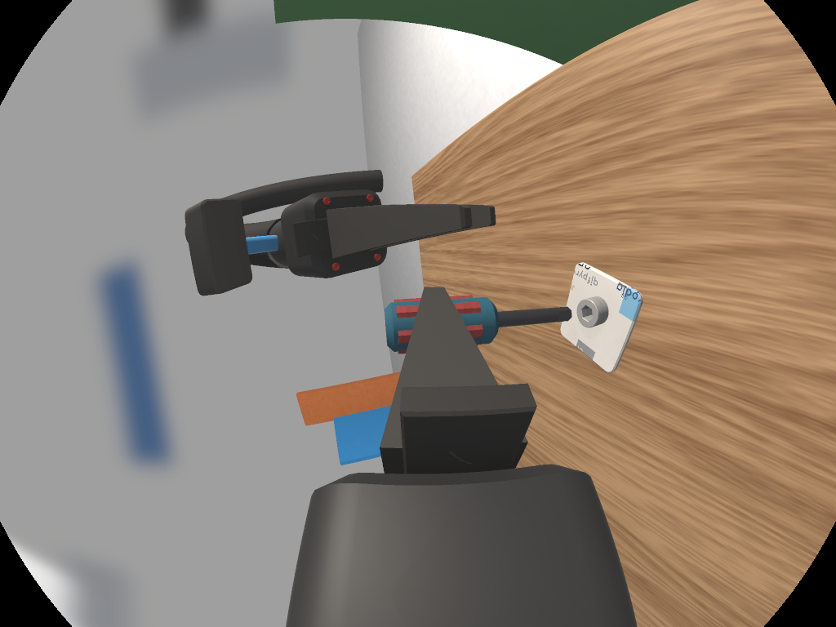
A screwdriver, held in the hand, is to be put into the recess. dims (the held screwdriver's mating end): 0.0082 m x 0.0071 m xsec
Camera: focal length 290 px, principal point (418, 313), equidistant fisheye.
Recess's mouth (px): (586, 313)
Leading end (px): (568, 313)
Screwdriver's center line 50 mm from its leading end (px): (490, 320)
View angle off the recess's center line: 40.5 deg
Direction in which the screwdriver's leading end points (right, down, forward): [0.99, -0.06, 0.13]
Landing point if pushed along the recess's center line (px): (575, 311)
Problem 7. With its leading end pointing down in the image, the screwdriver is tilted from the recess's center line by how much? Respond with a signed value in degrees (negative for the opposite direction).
+7.7
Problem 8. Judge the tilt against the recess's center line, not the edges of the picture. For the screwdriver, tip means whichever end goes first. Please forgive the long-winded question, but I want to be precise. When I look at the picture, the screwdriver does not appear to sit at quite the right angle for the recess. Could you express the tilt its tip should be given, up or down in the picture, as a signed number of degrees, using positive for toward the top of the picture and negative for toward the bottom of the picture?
+7.7°
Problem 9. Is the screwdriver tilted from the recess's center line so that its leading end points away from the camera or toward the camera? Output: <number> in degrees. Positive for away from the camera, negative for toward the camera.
-8.5
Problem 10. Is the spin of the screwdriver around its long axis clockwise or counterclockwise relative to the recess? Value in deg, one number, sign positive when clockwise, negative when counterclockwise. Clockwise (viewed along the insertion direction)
+0.5
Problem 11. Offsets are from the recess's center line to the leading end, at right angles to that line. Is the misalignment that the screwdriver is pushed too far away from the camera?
Yes
